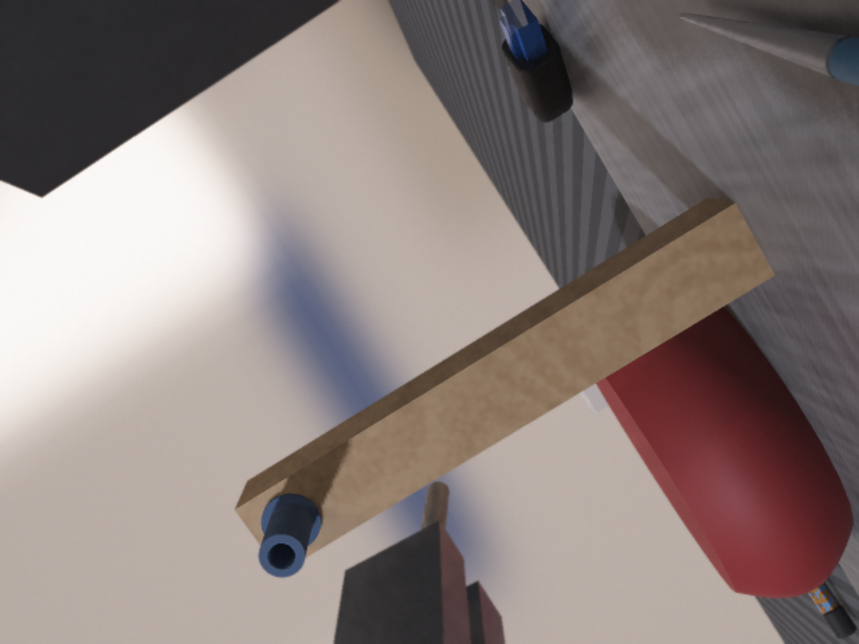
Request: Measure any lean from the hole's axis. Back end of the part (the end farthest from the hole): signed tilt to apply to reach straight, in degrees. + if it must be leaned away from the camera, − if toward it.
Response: 2.3°

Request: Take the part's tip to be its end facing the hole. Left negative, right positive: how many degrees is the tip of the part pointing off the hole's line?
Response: 5.5°

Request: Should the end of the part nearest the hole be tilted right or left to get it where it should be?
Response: left

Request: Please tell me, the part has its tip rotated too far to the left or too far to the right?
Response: Too far to the right.

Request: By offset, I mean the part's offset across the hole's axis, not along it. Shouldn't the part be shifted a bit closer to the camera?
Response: No

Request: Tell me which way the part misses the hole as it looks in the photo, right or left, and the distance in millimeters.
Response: Right, 32 millimeters

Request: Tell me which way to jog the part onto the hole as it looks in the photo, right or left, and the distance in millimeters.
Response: Left, 32 millimeters
